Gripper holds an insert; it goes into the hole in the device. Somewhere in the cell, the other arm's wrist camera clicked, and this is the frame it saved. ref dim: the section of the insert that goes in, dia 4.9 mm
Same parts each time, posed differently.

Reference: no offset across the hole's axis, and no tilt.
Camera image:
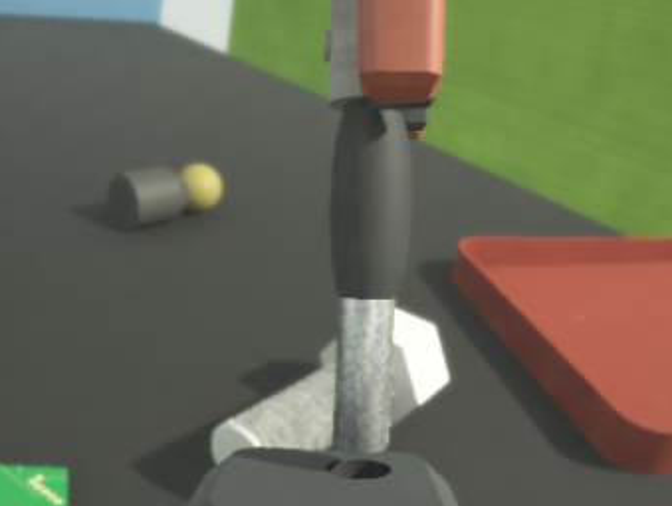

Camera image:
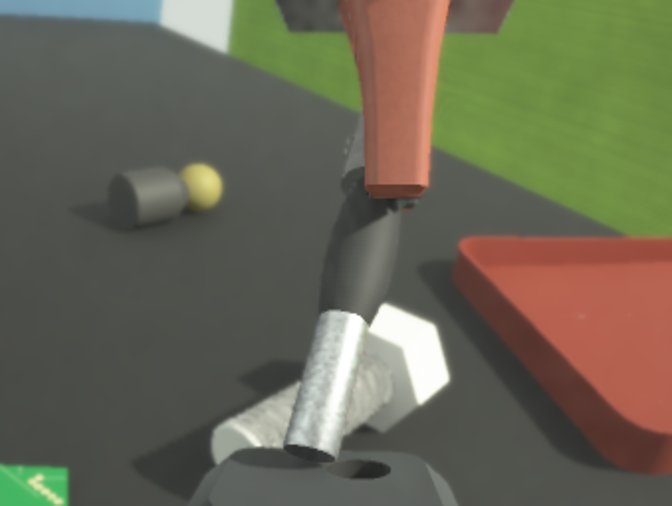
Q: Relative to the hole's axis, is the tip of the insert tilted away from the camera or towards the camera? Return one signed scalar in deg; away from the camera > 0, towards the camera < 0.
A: -33.5

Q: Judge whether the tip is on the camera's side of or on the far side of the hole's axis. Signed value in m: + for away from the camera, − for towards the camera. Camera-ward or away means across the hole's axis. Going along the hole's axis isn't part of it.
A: -0.001

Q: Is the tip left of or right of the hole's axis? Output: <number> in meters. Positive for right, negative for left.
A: -0.004

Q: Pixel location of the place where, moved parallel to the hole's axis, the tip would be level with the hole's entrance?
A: (308, 469)

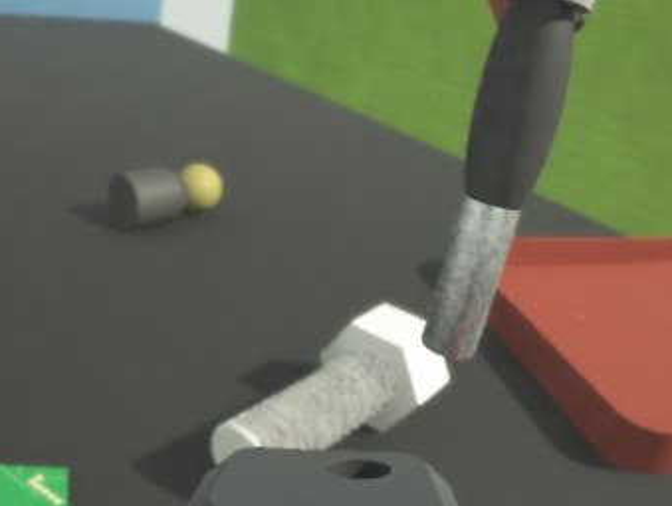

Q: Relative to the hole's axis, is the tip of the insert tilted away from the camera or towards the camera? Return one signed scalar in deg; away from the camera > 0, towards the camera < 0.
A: 15.7

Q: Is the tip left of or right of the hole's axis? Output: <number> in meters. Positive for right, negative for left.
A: 0.007

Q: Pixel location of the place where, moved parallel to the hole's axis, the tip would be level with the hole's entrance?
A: (438, 470)

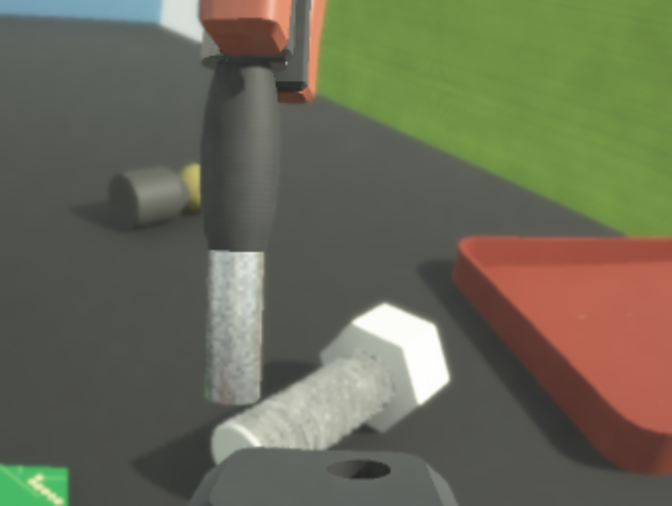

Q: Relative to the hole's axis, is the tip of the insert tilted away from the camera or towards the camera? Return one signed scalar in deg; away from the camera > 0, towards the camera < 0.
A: 1.5

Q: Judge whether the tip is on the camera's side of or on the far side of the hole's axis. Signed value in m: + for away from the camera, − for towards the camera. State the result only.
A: 0.002

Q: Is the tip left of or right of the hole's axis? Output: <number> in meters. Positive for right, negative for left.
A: -0.011

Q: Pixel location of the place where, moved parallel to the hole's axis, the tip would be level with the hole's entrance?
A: (230, 457)

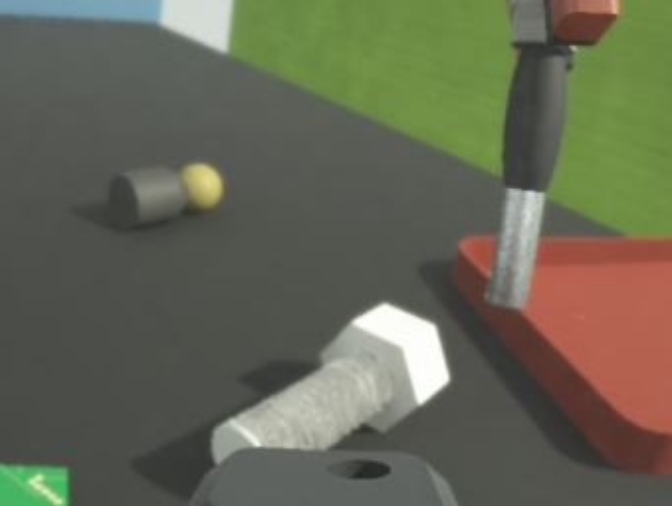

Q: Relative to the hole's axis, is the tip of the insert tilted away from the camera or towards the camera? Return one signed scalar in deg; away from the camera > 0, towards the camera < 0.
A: 6.2

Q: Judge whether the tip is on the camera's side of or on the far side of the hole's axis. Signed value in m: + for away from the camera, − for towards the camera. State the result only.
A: 0.022

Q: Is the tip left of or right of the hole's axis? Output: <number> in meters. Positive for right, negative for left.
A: 0.014

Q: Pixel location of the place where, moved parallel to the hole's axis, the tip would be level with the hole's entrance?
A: (498, 415)

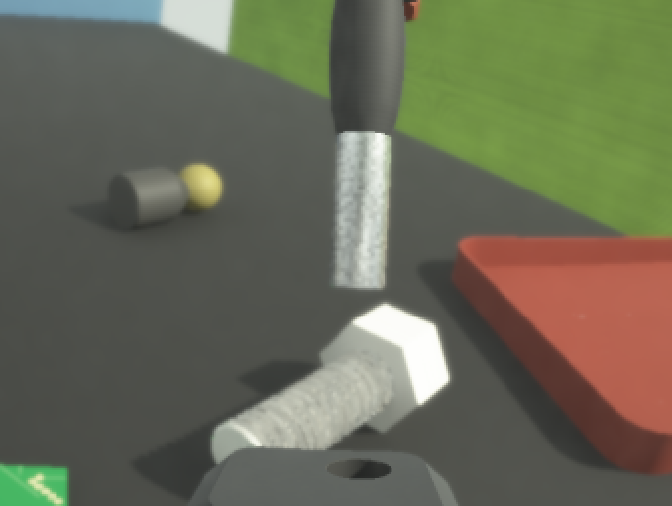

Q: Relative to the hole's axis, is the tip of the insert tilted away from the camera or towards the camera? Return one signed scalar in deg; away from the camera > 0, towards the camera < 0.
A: -1.7

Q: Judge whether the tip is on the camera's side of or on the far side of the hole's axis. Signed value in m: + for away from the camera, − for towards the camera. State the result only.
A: 0.001

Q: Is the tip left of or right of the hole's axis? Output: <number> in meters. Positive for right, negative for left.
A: -0.001

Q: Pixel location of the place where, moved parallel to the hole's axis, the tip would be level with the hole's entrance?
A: (347, 464)

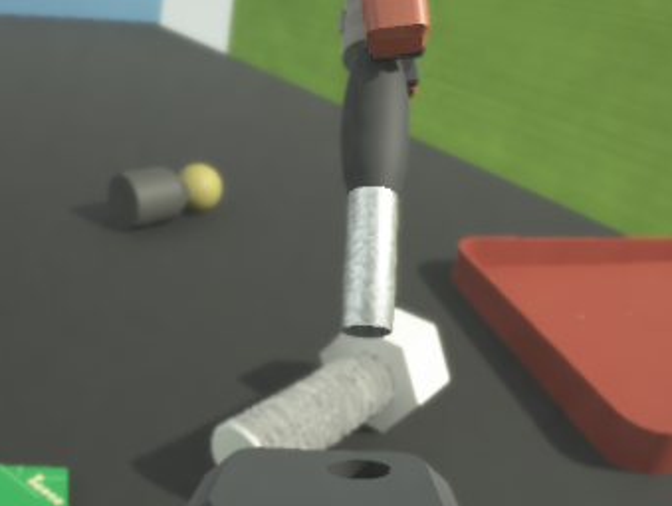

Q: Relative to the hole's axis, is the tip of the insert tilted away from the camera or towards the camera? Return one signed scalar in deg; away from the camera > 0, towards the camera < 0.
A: -21.6

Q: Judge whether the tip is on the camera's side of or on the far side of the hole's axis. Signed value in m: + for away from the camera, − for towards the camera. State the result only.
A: 0.002

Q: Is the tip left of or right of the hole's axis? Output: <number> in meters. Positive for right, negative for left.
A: 0.000

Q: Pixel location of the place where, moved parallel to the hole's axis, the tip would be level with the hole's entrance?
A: (359, 461)
